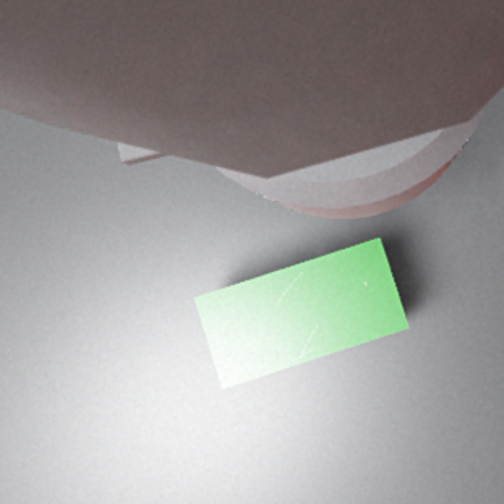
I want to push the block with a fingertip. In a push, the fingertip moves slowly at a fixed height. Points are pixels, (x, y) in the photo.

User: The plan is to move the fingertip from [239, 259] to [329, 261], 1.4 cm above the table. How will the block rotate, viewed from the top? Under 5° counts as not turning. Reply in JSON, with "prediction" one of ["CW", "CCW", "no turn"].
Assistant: {"prediction": "CW"}

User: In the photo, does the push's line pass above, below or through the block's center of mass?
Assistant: Above it

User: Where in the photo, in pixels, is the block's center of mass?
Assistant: [307, 308]

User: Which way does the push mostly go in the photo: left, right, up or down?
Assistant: right
